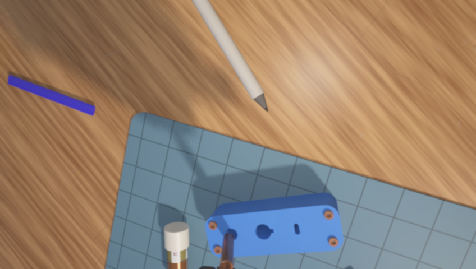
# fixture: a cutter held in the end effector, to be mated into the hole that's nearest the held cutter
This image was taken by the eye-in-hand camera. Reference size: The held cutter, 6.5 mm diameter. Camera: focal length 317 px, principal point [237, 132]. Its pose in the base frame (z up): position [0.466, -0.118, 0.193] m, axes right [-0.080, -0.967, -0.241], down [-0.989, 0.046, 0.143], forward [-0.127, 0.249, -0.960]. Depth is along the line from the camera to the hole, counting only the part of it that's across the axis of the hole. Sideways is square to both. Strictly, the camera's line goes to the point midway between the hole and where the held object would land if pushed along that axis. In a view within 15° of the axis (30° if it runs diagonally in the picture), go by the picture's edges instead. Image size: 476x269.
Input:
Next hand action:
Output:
Tilt the cutter's tail end 10 deg to the left and 11 deg away from the viewer, pivoting on its leading end. Shift the cutter 1 mm toward the viewer. Then guide it straight in.
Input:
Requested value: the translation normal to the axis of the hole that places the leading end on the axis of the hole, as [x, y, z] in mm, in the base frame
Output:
[1.0, -1.1, 0.0]
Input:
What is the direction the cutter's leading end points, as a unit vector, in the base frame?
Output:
[-0.06, 0.24, -0.97]
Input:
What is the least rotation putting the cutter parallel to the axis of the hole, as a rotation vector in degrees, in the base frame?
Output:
[-14, -4, 0]
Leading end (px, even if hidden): [228, 237]
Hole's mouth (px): [231, 234]
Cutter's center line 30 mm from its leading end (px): [226, 261]
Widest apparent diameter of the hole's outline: 11 px
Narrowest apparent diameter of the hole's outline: 10 px
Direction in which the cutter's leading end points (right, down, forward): [0.00, -0.07, 1.00]
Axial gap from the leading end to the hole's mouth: 2 mm
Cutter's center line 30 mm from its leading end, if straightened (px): [212, 265]
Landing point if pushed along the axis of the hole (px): [229, 236]
